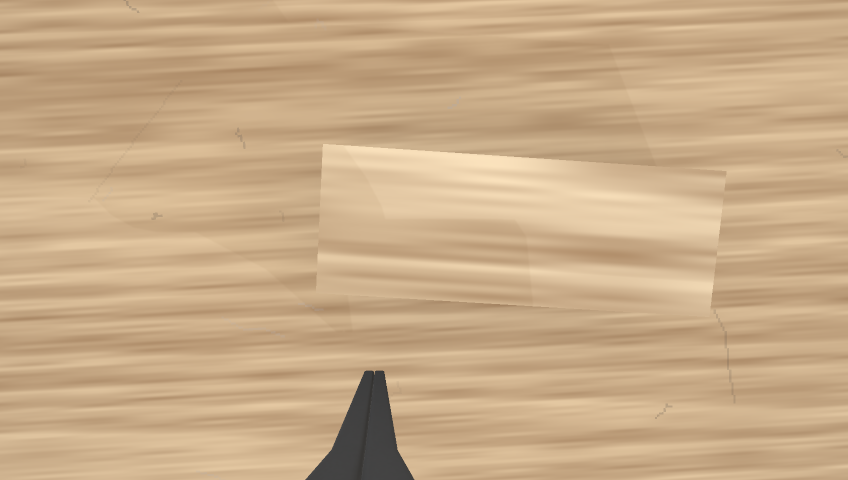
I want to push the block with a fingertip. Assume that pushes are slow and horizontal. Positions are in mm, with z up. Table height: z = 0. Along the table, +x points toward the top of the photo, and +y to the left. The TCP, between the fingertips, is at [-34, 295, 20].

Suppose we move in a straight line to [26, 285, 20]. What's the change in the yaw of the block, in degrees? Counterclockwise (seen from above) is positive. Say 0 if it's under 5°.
-40

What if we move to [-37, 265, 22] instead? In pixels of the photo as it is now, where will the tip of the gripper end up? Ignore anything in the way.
[494, 407]

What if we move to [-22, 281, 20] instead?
[428, 346]

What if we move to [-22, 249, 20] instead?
[556, 346]

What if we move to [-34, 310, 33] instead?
[305, 416]
